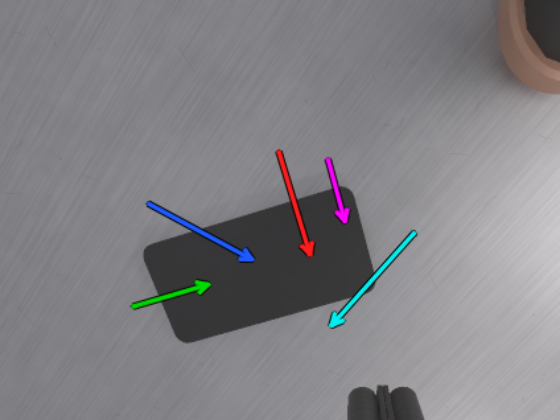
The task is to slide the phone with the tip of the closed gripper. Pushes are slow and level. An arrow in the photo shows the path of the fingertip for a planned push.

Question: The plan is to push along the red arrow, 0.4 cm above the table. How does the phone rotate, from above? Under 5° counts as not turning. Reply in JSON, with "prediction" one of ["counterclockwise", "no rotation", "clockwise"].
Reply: {"prediction": "clockwise"}
